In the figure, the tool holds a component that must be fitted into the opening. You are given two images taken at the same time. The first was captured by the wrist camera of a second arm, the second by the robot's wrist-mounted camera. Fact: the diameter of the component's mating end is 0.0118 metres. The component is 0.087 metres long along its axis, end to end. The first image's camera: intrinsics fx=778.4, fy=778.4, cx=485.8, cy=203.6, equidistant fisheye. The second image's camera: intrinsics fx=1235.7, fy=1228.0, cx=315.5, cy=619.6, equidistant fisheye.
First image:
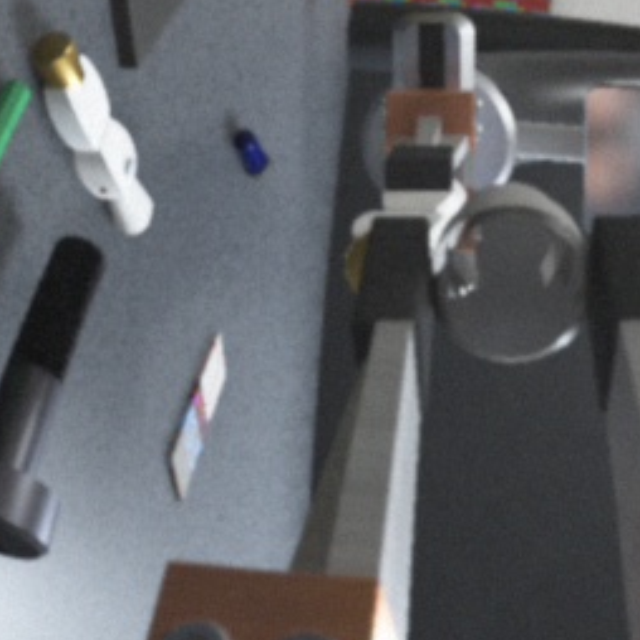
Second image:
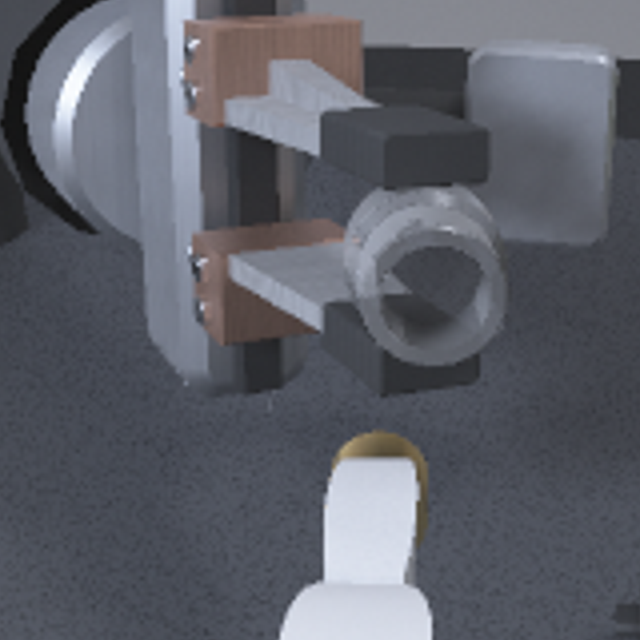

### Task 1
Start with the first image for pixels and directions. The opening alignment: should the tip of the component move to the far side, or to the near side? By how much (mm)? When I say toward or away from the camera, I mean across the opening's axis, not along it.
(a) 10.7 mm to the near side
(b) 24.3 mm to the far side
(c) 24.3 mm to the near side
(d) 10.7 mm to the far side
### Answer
a
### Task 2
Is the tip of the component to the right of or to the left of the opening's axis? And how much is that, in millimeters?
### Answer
19.3 mm left
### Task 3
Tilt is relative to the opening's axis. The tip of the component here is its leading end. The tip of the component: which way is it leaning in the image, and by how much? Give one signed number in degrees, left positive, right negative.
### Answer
3.5°
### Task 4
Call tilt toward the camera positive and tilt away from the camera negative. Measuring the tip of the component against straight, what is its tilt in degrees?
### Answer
+4.0°
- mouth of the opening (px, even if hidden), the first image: (507, 239)
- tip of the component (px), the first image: (378, 268)
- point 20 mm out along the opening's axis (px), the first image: (504, 210)
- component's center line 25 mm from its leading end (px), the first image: (401, 240)
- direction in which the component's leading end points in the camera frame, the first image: [-0.05, 0.14, -0.99]
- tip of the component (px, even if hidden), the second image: (380, 474)
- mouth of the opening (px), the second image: (435, 298)
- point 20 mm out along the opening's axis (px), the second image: (451, 355)
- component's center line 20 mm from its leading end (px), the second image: (373, 546)
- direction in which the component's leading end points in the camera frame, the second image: [0.09, -0.50, 0.86]
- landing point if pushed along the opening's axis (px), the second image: (378, 455)
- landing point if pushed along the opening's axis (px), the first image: (373, 279)
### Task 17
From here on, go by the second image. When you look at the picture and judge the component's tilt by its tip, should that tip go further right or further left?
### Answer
The tip should go further left.
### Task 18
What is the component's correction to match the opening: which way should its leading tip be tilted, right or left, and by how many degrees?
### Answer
Left, 4.1 degrees
